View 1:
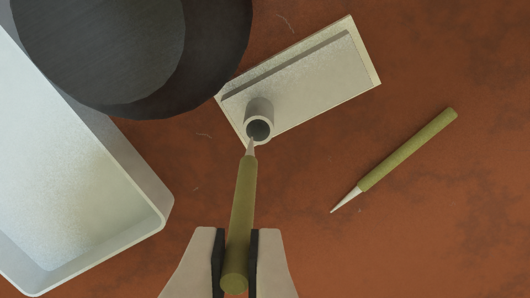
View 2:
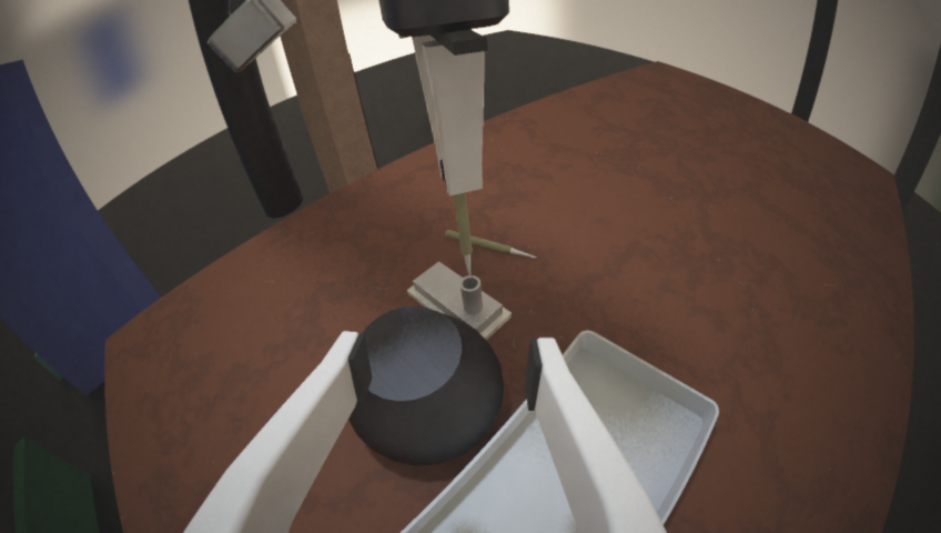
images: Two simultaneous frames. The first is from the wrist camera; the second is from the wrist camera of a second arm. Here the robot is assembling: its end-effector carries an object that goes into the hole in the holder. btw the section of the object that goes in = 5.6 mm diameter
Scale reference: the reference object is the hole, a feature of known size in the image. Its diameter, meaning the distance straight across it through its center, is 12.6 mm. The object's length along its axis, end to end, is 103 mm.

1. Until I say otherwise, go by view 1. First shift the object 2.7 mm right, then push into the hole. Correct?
Yes. It's already straight, so go ahead.
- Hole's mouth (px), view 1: x=258, y=130
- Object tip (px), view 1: x=251, y=137
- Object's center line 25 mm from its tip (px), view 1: x=249, y=160
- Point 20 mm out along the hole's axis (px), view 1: x=256, y=146
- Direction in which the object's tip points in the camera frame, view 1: [0.02, -0.42, 0.91]
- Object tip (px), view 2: x=470, y=277
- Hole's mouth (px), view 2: x=470, y=283
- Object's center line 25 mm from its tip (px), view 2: x=467, y=254
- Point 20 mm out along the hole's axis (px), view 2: x=467, y=265
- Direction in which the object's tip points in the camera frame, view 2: [0.09, 0.69, 0.71]
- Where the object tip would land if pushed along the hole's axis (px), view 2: x=471, y=285
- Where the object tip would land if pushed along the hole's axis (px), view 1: x=252, y=130
